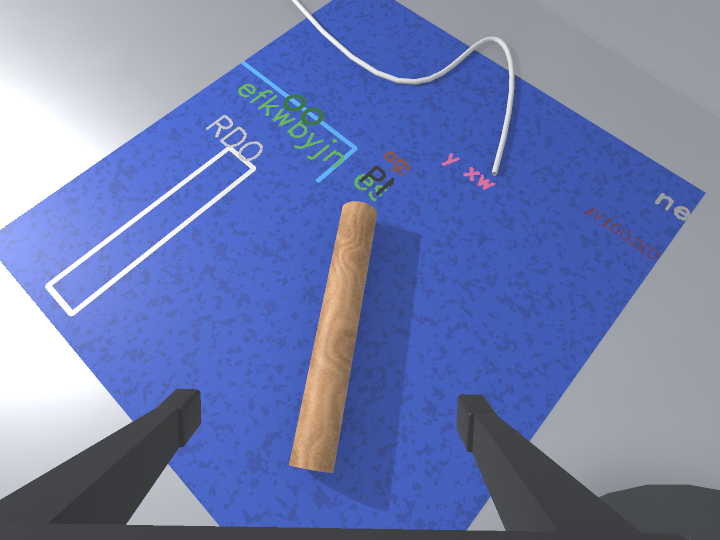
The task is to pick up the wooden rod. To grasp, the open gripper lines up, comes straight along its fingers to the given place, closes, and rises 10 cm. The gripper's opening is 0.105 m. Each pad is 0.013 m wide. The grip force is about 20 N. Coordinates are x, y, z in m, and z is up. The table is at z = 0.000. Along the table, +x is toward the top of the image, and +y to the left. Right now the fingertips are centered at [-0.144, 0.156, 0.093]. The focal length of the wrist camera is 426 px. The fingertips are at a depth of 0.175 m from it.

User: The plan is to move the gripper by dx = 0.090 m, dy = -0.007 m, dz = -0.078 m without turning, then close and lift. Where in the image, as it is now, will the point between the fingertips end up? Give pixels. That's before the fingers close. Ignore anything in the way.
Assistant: [349, 277]

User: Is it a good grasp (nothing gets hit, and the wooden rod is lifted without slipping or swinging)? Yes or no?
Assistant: Yes
